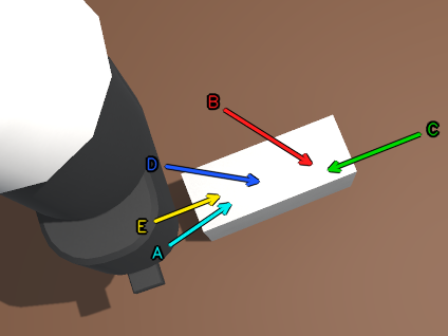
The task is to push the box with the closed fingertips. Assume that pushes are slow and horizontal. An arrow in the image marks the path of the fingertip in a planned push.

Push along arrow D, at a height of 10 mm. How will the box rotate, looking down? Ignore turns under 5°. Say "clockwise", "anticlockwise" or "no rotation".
anticlockwise
